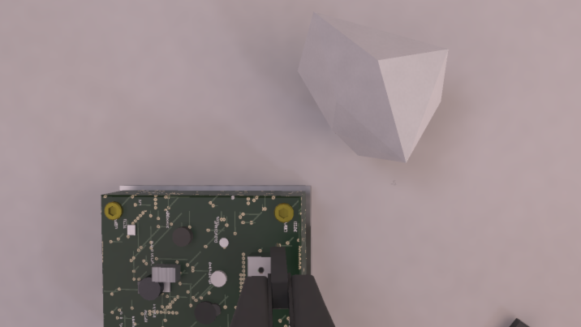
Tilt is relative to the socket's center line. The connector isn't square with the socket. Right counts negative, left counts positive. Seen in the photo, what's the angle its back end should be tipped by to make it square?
8°
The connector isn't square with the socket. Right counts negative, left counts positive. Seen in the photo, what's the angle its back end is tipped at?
-8°
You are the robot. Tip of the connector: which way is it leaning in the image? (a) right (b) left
b
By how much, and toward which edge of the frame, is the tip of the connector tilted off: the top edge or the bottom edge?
12° toward the top edge
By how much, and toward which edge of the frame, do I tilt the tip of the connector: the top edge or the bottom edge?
12° toward the bottom edge
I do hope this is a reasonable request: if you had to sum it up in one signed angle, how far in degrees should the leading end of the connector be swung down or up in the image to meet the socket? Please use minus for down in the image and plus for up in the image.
-12°
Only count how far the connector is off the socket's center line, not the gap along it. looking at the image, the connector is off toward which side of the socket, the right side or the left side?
the right side
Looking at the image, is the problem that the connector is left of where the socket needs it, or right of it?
It's right of it.
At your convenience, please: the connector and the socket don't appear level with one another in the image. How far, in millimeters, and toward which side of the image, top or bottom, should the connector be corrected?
Toward the bottom, 8.9 mm
